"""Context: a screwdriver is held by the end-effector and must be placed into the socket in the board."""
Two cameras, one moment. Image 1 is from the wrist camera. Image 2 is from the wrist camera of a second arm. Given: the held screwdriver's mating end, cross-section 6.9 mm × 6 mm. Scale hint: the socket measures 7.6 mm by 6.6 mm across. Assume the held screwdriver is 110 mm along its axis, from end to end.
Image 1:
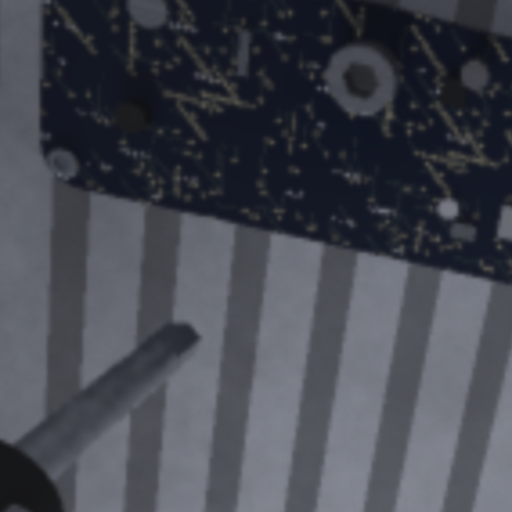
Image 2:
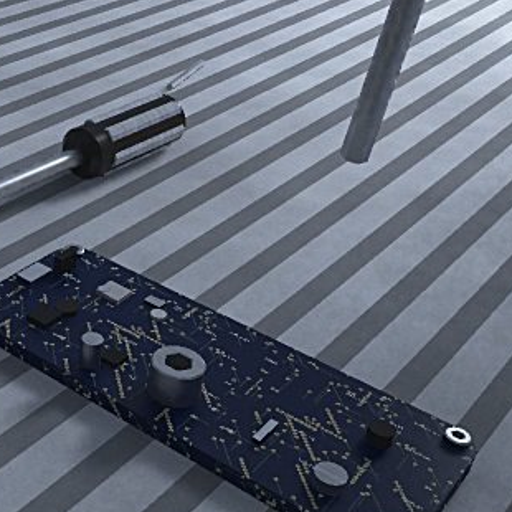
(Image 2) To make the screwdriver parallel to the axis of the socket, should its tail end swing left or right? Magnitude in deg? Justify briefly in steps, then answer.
Tip at (353, 158)
30 mm back along its center line: (392, 45)
If it were straight, that would be at (381, 42)
The difference has a component of 11.3 px right
At about 4.56 px/mm, that's 11.3 / 4.56 = 2.5 mm
Its tail end leans asin(2.5 / 30) = 5° that way, so its tip points left
Final answer: left, 5 degrees
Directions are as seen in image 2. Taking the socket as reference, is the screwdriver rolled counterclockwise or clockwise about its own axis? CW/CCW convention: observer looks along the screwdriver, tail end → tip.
counterclockwise
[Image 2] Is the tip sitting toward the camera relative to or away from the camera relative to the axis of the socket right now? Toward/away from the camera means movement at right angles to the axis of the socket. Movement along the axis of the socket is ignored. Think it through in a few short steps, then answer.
Image 2: tip at (353, 158), socket at (178, 361)
Image 1: tip at (182, 337), socket at (360, 80)
Let g be the gap along the axis, d the offset away from image 2's camera, and s the offset to the right in image 2
s ≈ 31.2 mm
In image 2 it looks 57.0 mm out along the axis: 0.8 g + 0.59 d - 0.04 s = 57.0
In image 1 it looks 15.5 mm across the axis (down is positive): 0.9 d - 0.43 s = 15.5
Solving: g = 49.1 mm, d = 32.1 mm
Final answer: away
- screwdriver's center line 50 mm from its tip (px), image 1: (18, 474)
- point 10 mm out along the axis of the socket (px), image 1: (350, 87)
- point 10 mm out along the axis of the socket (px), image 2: (184, 329)
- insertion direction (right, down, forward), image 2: [-0.05, 0.87, 0.49]
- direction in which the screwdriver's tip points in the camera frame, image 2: [-0.12, 0.84, 0.53]
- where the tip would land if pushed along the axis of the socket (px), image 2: (313, 320)
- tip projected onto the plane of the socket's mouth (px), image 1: (259, 254)
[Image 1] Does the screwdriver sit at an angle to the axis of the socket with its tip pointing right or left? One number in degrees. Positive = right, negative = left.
+5
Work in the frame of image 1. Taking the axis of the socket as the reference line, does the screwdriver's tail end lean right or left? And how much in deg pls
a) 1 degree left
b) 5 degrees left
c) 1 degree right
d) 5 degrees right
b
